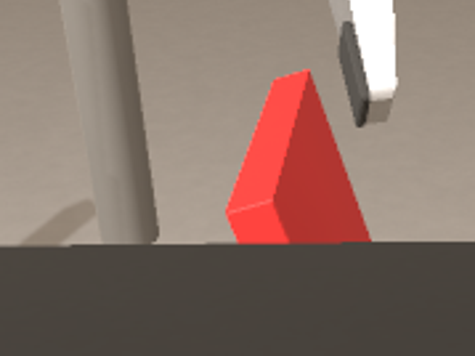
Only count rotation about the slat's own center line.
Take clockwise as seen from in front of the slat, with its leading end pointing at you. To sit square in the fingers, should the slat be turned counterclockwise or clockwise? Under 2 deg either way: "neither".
Counterclockwise

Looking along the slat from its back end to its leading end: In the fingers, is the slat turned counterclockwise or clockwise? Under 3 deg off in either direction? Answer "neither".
Counterclockwise

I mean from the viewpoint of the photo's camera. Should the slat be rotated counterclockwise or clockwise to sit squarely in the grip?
Clockwise
